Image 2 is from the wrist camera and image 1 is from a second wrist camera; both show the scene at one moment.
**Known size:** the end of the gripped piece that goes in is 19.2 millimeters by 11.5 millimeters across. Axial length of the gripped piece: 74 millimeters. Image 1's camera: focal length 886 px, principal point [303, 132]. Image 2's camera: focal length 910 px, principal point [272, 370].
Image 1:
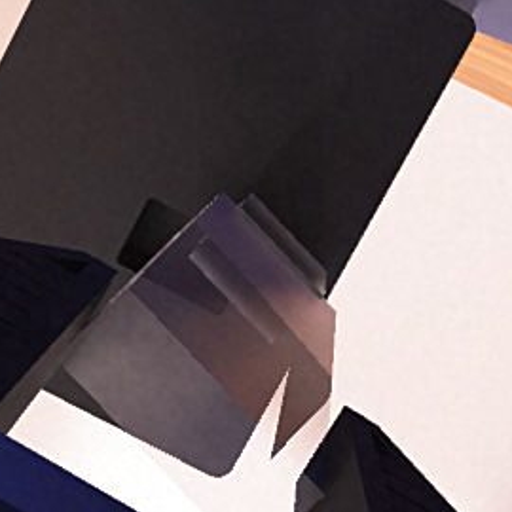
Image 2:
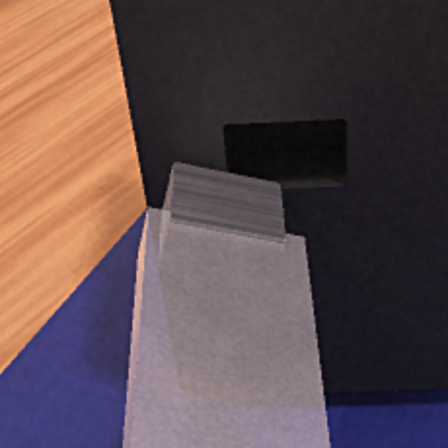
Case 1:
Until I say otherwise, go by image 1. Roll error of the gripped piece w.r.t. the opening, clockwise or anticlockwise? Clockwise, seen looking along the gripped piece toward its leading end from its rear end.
Clockwise
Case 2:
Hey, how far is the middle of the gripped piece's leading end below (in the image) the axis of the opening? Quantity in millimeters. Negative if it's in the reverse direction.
-0.9
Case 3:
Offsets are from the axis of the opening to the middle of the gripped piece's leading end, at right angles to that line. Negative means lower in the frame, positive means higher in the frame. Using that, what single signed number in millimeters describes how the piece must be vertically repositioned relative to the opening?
-0.9 mm
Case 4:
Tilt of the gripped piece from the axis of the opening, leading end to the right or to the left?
Right
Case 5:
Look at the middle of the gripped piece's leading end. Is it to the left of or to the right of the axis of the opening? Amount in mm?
Right, 14.4 mm
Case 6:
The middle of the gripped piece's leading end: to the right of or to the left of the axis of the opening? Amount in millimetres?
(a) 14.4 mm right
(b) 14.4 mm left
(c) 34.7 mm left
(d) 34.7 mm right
a
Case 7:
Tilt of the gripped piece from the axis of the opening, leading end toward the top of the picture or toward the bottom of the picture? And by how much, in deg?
Down, 1.4 degrees
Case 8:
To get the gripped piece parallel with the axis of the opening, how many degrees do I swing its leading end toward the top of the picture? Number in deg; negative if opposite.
1.4
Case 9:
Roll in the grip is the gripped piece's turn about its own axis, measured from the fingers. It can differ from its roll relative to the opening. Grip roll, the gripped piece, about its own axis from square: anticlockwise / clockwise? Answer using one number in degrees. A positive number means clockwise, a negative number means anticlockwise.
15.5
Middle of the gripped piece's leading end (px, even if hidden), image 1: [266, 253]
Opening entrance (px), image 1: [185, 257]
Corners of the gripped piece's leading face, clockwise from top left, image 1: [208, 236], [253, 194], [324, 270], [279, 311]
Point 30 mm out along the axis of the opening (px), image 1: [155, 308]
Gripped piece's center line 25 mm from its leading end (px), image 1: [249, 289]
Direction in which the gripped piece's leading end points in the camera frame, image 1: [0.05, -0.08, 1.00]
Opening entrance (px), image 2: [286, 156]
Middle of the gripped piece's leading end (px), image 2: [220, 197]
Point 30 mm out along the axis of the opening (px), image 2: [288, 267]
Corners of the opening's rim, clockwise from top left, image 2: [222, 124], [348, 118], [347, 186], [229, 190]
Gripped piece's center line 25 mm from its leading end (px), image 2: [222, 289]
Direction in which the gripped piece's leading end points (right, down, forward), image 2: [-0.05, -0.72, 0.70]
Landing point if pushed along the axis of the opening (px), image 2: [220, 195]
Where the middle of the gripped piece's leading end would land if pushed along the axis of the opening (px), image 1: [266, 252]
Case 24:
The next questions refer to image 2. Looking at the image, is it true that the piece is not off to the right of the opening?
Yes
